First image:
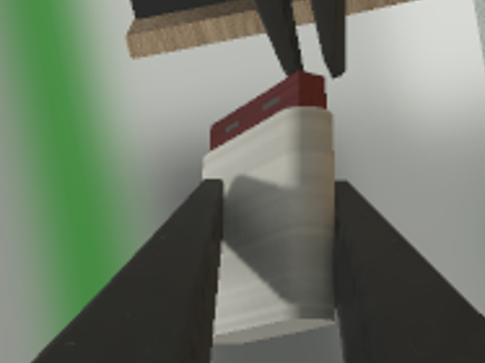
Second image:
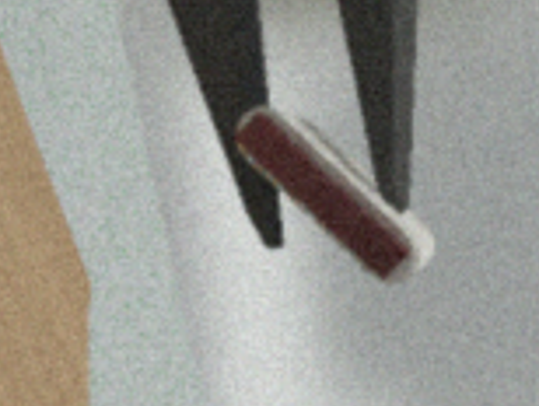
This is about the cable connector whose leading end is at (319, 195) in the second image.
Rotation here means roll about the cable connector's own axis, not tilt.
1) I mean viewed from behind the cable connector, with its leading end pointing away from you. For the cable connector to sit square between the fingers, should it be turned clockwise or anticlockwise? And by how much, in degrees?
Anticlockwise, 31°

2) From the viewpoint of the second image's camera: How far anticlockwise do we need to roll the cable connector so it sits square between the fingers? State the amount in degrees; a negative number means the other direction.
-31

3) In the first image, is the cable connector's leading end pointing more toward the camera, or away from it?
Away

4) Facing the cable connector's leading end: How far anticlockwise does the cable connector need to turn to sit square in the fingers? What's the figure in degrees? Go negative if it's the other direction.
-31
